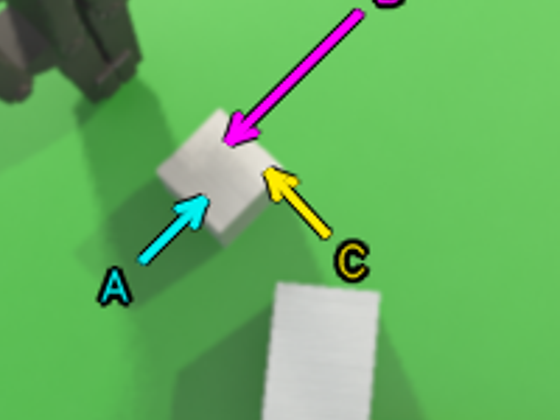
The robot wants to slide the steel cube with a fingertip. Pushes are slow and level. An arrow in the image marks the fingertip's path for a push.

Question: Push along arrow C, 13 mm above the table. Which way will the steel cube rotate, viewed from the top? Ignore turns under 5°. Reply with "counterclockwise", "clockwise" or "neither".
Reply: counterclockwise
